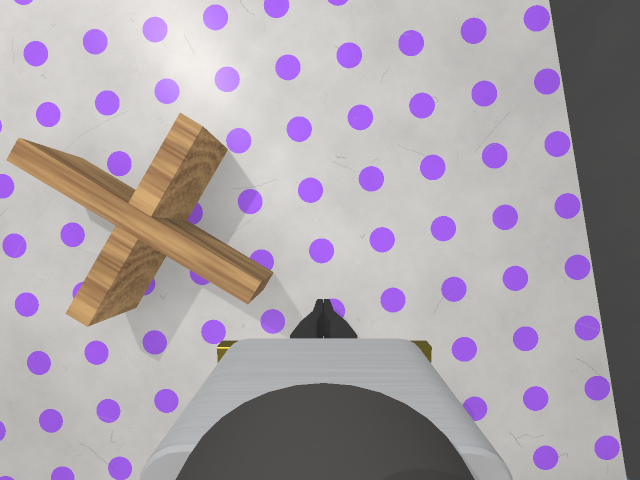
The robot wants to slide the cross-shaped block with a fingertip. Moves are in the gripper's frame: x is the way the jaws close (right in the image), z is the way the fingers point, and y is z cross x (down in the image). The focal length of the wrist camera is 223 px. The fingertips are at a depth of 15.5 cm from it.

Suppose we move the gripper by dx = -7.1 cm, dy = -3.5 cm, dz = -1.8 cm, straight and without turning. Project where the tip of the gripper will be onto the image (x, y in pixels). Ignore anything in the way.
(205, 271)

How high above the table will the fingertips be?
2.9 cm

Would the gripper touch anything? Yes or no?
Yes
